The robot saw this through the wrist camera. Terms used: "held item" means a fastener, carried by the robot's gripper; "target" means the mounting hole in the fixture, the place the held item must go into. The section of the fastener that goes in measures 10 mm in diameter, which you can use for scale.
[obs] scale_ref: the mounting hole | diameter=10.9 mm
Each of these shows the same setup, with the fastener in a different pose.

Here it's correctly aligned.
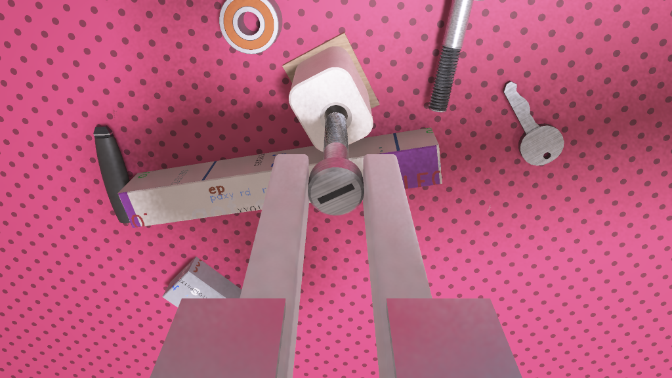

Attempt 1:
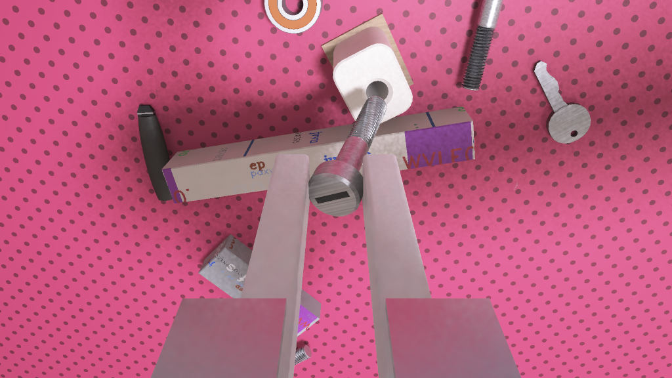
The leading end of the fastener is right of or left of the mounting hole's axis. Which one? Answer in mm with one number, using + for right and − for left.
-2
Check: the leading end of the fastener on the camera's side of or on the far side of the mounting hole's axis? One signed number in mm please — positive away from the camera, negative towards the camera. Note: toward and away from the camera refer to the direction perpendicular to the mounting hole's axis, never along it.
-3

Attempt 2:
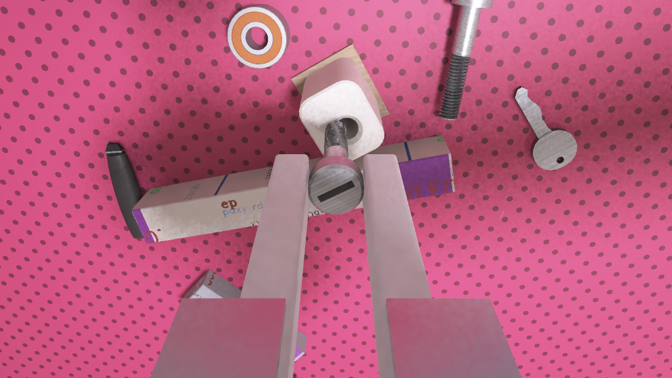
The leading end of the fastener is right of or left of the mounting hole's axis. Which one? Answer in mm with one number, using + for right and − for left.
-5
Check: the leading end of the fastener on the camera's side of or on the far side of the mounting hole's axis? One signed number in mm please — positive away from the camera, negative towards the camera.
-1

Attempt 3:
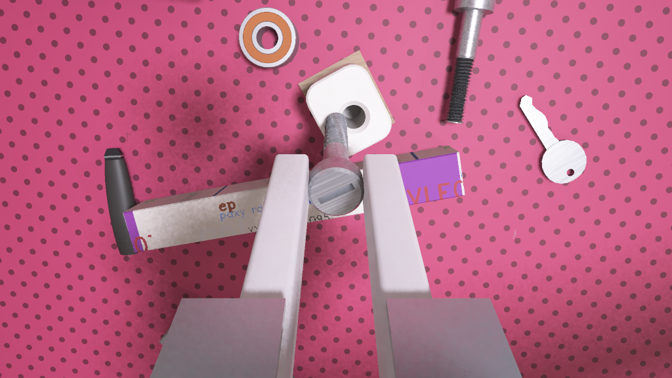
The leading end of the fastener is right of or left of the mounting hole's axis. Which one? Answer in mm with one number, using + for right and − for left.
-8
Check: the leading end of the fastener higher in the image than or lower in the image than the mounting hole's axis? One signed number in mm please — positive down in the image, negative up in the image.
2

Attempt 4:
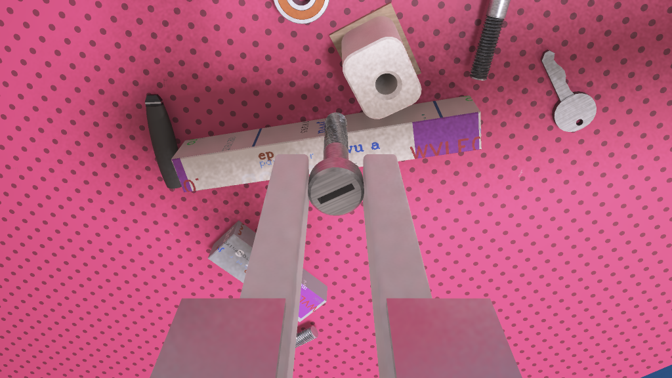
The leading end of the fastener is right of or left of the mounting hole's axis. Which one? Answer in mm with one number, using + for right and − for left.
-26
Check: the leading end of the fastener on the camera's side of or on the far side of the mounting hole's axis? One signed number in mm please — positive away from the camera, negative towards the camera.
4

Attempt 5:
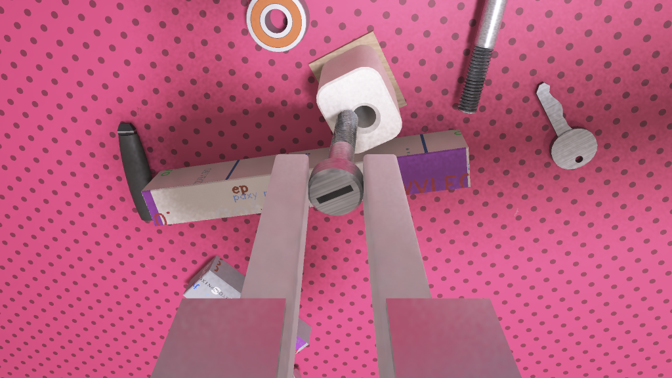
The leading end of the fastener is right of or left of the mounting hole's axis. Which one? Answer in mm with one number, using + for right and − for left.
-7

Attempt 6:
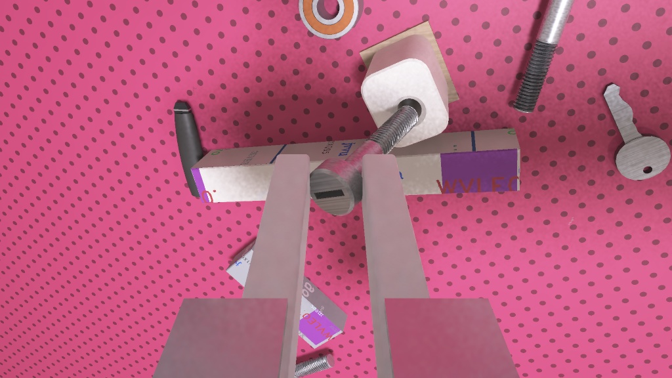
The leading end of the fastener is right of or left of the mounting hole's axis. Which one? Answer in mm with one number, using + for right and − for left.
0
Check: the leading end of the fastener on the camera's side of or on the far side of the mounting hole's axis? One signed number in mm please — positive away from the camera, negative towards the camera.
0

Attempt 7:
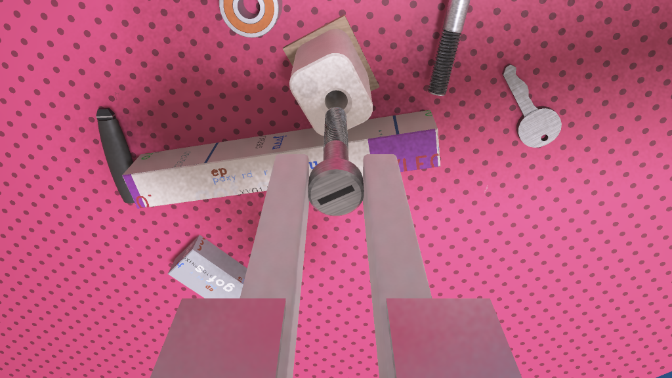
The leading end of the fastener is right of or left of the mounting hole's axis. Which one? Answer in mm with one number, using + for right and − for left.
0
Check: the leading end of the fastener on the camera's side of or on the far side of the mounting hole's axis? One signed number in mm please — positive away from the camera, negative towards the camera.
2
